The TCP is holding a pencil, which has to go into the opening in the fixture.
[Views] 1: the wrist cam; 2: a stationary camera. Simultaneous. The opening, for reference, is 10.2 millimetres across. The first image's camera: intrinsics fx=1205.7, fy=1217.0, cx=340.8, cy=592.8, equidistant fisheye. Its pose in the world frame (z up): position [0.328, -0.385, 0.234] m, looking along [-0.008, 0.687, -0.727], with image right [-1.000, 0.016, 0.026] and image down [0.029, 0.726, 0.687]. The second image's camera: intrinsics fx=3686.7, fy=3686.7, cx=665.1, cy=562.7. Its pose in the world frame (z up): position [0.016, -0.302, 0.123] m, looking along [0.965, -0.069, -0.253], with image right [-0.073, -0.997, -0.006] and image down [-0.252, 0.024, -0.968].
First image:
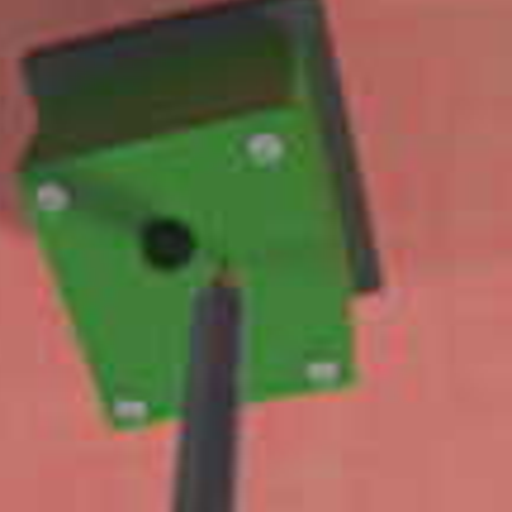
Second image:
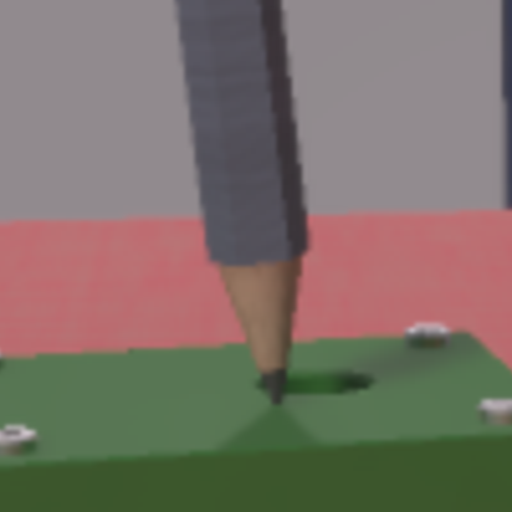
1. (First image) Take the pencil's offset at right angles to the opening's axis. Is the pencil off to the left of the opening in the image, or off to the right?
It's off to the right.

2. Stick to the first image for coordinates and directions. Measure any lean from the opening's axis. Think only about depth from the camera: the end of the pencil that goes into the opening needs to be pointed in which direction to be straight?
Away from the camera

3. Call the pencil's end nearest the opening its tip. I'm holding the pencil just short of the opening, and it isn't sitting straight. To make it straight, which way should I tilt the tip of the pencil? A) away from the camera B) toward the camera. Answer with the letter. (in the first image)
A

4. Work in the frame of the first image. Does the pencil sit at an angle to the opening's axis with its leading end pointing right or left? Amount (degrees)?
left, 1°
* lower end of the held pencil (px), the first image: [224, 259]
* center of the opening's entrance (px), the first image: [165, 245]
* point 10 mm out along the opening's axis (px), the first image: [159, 273]
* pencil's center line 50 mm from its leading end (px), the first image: [208, 460]
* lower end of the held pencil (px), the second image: [277, 403]
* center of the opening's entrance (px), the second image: [314, 382]
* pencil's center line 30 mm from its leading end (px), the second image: [237, 72]
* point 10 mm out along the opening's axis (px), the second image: [311, 276]
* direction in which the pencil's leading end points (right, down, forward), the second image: [0.09, 0.96, 0.26]
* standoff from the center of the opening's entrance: 0 mm
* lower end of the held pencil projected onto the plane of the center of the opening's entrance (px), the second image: [277, 405]
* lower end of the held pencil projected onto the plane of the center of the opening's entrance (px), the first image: [224, 259]

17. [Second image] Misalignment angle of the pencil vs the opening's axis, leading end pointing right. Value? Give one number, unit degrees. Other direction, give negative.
5
